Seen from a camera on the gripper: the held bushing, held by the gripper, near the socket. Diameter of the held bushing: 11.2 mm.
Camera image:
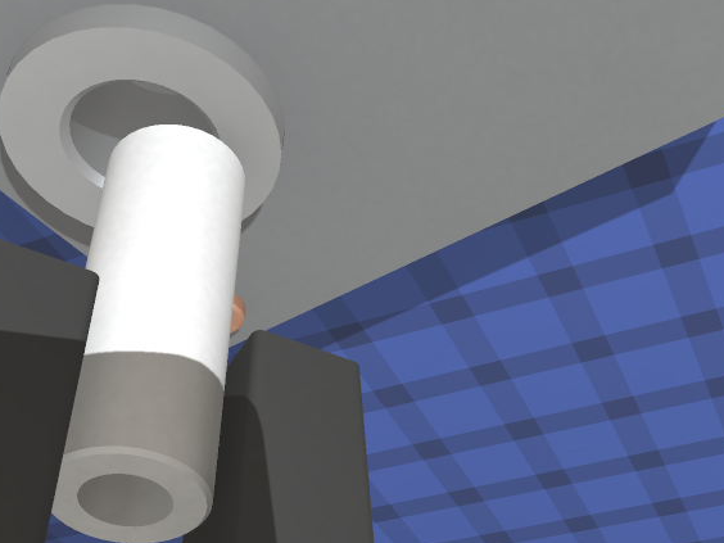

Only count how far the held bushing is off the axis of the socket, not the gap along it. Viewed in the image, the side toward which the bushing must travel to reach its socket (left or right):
Left

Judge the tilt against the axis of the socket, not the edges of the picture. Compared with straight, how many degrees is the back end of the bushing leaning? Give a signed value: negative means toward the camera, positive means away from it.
-3°

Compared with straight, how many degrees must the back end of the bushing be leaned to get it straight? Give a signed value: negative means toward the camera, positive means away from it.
+3°

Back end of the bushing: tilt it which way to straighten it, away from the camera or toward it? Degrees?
Away from the camera, 3°

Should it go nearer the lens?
Yes

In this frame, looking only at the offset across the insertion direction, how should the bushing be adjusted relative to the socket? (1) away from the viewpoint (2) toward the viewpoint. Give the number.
2

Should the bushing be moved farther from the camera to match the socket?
No
